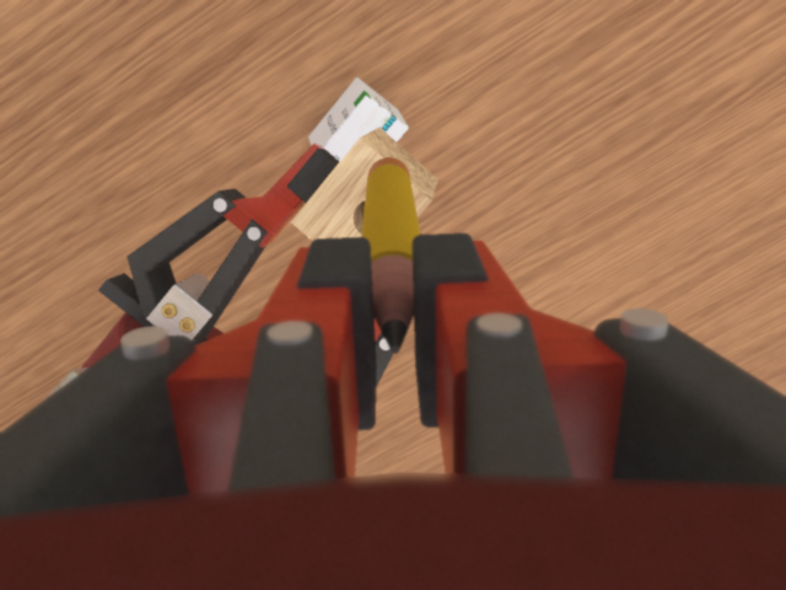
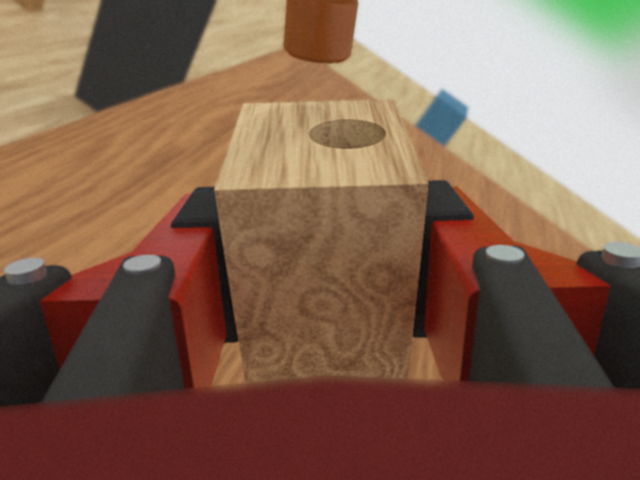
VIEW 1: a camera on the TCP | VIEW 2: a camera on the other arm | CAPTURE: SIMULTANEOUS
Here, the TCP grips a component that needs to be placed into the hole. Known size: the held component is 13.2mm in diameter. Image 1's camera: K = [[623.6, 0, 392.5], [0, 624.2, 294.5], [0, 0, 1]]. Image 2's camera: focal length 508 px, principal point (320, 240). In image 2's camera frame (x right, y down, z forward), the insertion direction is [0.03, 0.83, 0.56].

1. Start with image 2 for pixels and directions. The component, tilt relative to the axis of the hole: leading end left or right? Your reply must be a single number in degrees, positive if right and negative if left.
-8

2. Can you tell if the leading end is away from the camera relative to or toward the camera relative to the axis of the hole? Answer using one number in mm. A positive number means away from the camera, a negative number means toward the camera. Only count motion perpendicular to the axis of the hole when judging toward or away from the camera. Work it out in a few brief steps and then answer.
Image 2: leading end at (316, 55), hole at (347, 133)
Image 1: leading end at (388, 178), hole at (373, 218)
Let g be the gap along the axis, d the offset away from image 2's camera, and s the offset to the right in image 2
s ≈ -5.4 mm
In image 2 it looks 14.5 mm out along the axis: 0.93 g + 0.38 d + 0.01 s = 14.5
In image 1 it looks -13.1 mm out along the axis: 0.25 g - 0.96 d + 0.15 s = -13.1
Solving: g = 9.4 mm, d = 15.3 mm
Answer: 15.3
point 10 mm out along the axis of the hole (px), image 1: (369, 225)
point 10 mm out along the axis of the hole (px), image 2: (347, 76)
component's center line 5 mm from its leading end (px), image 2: (319, 28)
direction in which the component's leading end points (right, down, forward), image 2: [-0.12, 0.84, 0.53]
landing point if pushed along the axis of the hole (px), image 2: (318, 104)
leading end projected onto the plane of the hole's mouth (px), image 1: (392, 173)
